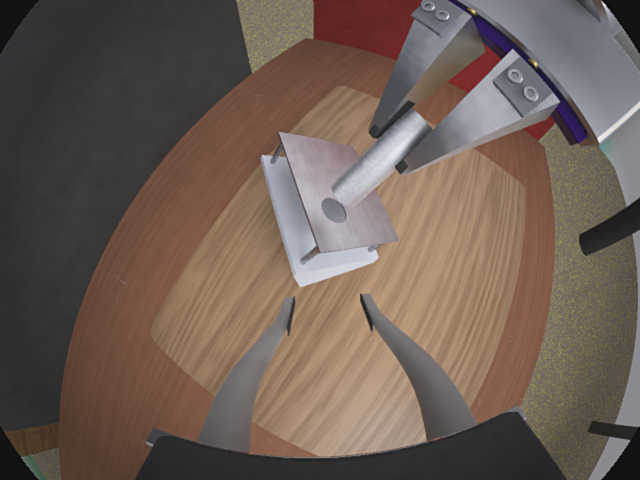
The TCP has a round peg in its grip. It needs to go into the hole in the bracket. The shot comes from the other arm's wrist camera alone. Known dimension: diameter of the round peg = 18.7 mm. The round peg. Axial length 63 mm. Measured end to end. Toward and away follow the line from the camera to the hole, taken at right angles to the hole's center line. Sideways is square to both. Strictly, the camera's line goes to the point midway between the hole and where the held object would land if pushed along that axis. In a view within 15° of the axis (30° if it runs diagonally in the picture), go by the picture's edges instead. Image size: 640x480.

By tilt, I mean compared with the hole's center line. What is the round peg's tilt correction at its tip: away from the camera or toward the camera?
The tip needs 15° away from the camera.

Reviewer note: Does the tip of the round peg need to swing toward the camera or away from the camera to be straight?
The tip needs to swing 15° away from the camera.

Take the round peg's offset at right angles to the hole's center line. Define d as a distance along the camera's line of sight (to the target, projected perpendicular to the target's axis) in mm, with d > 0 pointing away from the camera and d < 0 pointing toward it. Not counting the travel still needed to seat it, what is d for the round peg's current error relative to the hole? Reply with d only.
-14.1
